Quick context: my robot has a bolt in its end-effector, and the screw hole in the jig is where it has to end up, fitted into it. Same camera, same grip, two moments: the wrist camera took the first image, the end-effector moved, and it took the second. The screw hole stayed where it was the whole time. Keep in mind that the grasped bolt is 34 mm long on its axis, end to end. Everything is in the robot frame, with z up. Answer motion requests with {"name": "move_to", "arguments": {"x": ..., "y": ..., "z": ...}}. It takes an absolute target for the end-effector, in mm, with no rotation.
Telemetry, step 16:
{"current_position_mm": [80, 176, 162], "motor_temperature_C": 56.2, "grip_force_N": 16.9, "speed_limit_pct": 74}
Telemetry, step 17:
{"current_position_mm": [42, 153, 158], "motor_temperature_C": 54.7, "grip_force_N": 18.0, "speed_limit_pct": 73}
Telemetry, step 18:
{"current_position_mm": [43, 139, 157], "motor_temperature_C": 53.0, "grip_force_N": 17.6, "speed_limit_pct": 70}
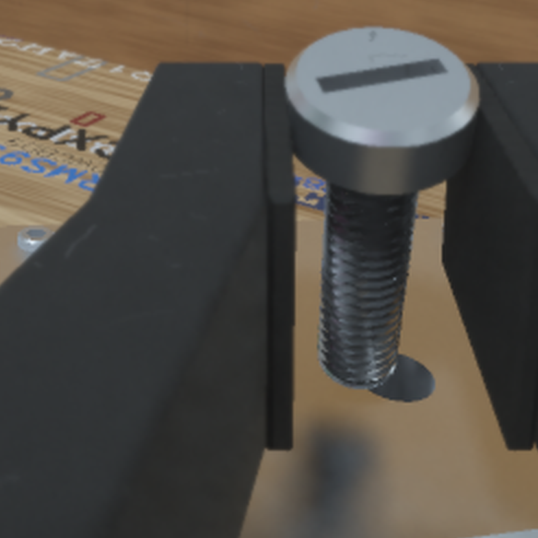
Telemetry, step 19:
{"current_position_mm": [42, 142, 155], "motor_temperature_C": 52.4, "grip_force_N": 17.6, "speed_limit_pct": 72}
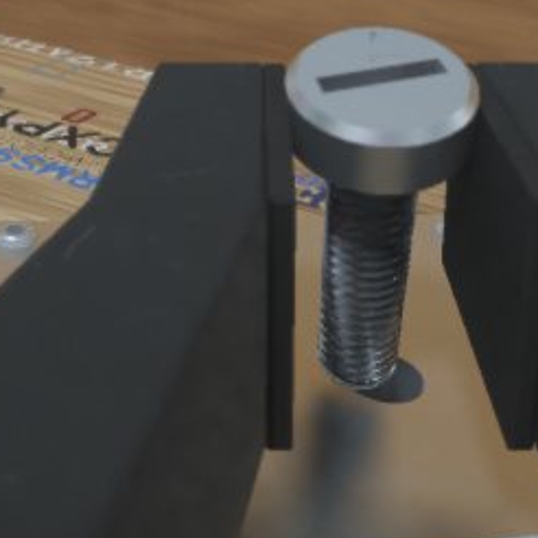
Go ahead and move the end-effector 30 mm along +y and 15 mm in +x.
{"name": "move_to", "arguments": {"x": 57, "y": 172, "z": 155}}
